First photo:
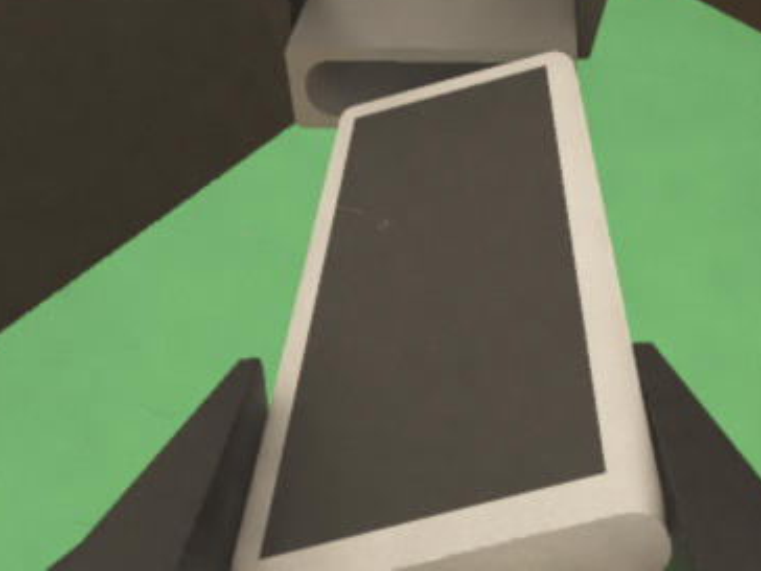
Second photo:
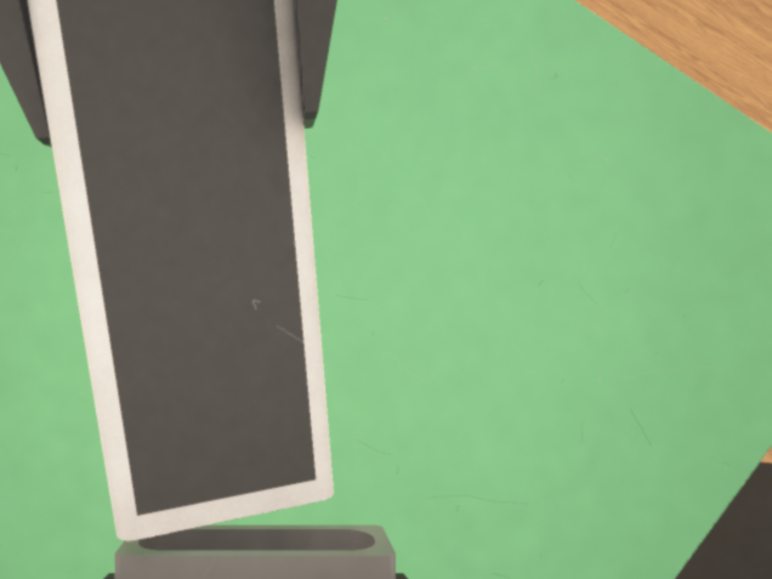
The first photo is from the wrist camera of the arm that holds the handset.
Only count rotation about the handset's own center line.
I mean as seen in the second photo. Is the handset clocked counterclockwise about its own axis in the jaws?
yes
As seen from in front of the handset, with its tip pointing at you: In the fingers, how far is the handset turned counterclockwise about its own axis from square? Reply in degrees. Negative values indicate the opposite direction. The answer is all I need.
-15
